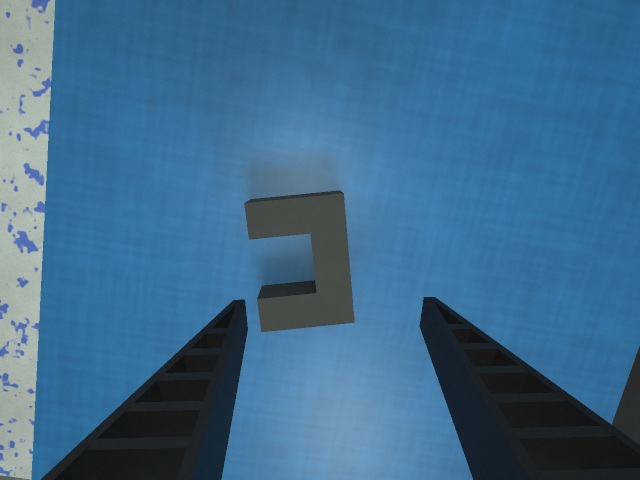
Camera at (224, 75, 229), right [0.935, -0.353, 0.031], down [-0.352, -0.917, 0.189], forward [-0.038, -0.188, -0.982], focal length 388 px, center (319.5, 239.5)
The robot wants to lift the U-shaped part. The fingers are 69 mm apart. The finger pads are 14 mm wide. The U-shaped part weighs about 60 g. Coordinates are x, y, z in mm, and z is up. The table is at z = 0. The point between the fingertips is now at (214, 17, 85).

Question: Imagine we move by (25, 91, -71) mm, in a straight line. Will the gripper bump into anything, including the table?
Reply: No.

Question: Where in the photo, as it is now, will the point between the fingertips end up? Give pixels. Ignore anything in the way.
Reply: (310, 93)
